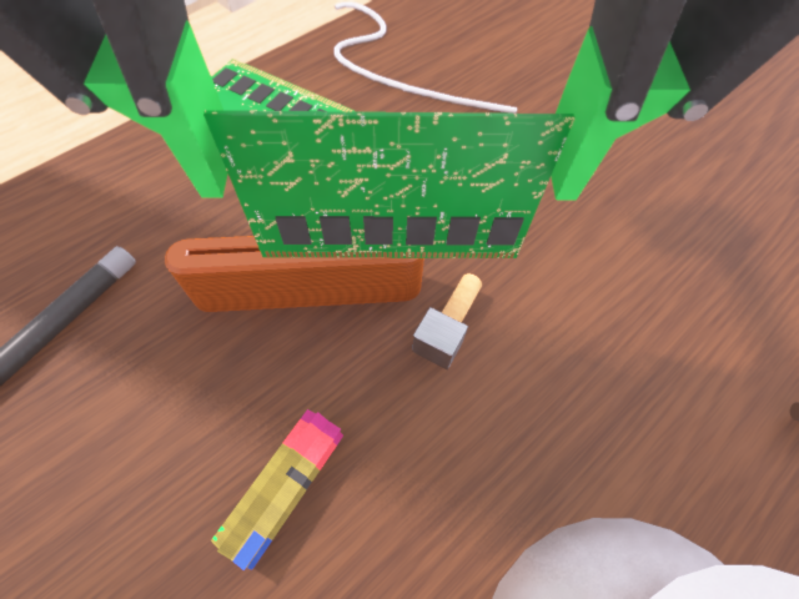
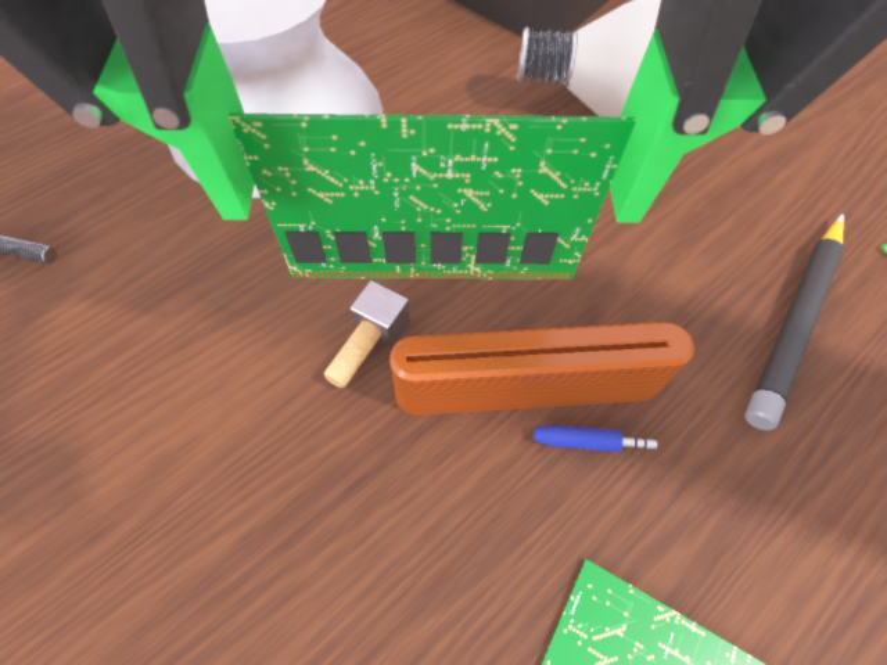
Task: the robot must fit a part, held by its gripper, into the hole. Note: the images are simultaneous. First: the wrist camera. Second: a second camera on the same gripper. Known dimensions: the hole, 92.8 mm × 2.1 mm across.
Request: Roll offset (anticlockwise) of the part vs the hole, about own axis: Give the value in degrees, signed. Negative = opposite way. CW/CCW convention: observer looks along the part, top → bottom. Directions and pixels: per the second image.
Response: -4
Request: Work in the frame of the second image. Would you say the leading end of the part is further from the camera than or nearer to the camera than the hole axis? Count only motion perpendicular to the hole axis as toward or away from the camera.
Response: further
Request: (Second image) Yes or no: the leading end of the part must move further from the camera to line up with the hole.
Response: no
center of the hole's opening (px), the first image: (301, 246)
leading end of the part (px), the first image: (390, 256)
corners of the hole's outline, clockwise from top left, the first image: (192, 249), (407, 239), (408, 243), (191, 254)
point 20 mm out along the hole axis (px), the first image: (292, 216)
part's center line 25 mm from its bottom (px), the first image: (390, 213)
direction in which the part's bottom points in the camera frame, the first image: [-0.02, 0.47, 0.88]
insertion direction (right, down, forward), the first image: [-0.02, 0.47, 0.88]
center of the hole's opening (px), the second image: (539, 350)
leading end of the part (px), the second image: (433, 276)
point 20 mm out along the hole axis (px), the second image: (549, 322)
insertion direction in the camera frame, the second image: [-0.02, 0.47, 0.88]
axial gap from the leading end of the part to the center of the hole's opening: 19.6 mm
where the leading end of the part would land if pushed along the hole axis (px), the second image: (433, 307)
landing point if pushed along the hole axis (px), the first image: (390, 283)
